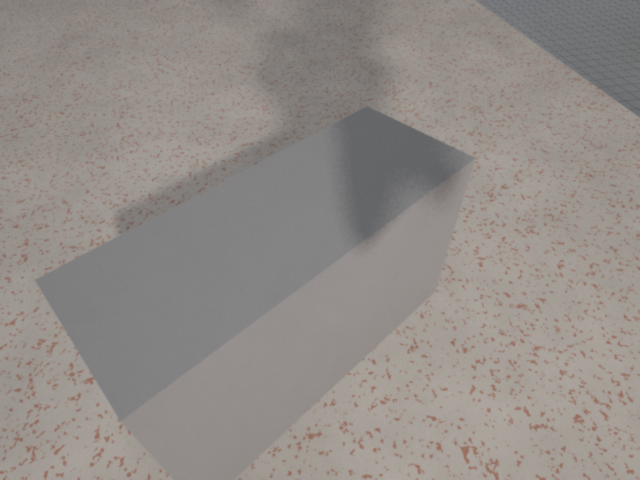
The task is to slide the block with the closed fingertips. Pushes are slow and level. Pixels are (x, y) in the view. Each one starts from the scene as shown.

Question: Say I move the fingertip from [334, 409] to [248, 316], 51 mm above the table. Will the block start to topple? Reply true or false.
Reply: false

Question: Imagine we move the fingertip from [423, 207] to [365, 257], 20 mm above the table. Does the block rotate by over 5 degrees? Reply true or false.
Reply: false

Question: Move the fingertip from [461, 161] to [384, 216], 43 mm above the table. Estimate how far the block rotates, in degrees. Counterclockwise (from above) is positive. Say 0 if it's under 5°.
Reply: 0

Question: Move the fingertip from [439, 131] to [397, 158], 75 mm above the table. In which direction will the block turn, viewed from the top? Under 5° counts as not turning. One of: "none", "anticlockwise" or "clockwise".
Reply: none
